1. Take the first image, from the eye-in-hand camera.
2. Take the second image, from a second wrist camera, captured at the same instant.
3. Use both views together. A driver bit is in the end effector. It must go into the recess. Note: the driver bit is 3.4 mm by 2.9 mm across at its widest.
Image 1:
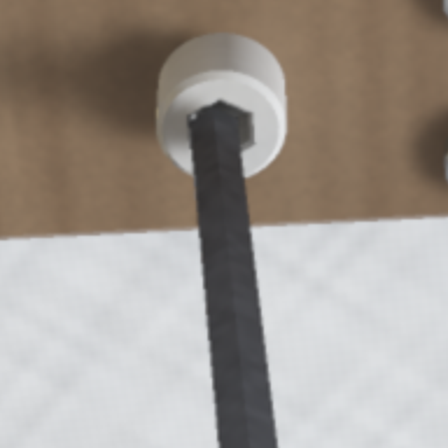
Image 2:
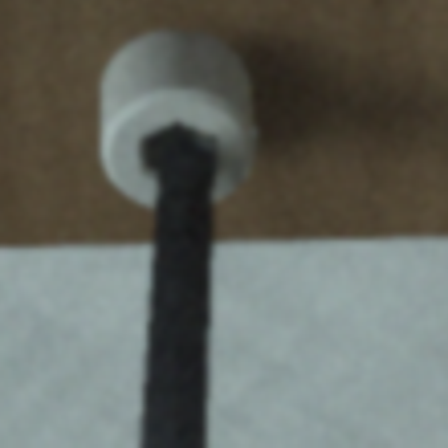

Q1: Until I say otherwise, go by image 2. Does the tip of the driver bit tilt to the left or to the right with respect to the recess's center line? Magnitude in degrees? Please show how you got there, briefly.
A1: Tip at (187, 162)
10 mm back along its center line: (180, 310)
If it were straight, that would be at (194, 311)
The difference has a component of 14.4 px to the left
At about 21.22 px/mm, that's 14.4 / 21.22 = 0.7 mm
Its back end leans asin(0.7 / 10) = 4° that way, so its tip points to the right
Answer: 4° right
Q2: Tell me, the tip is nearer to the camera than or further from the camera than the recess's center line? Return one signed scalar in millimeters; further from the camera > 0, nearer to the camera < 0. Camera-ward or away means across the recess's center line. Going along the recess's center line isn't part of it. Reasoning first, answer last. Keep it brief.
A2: Image 2: tip at (187, 162), recess at (178, 155)
Image 1: tip at (213, 129), recess at (220, 130)
Let g be the gap along the axis, d the offset away from image 2's camera, and s the offset to the right in image 2
s ≈ 0.4 mm
In image 2 it looks 0.3 mm out along the axis: 0.67 g + 0.75 d = 0.3
In image 1 it looks 0.0 mm out along the axis: 0.52 g - 0.85 d + 0.08 s = 0.0
Solving: g = 0.2 mm, d = 0.2 mm
Answer: 0.2
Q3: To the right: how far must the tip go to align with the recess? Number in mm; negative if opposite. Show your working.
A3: Tip at (187, 162), recess at (178, 155)
Gap along the axis ≈ 0.2 mm
Pushed straight in, it lands at (187, 158)
Its miss has a component of 8.2 px to the right
Scale that way ≈ 19.34 px/mm
Offset = 8.2 / 19.34 = 0.4 mm
Answer: -0.4
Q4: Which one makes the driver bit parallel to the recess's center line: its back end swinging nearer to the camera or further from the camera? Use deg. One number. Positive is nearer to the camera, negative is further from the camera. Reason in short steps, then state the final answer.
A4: If it were straight, the driver bit would be seen about 42° from end-on
It's seen about 42° from end-on
Its back end leans 42 - 42 = 0°
Answer: 0
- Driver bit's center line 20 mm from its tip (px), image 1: (234, 323)
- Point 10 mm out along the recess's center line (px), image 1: (219, 221)
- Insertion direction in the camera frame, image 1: [0.06, -0.59, 0.81]
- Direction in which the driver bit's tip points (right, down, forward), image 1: [-0.01, -0.59, 0.81]
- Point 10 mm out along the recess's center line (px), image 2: (185, 304)
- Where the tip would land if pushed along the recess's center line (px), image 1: (213, 127)
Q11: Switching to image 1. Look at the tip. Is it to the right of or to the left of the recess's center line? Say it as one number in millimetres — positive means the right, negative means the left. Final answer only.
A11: -0.4
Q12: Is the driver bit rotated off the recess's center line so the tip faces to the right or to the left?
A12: Left
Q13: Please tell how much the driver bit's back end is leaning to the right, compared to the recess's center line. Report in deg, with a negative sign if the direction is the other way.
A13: 4
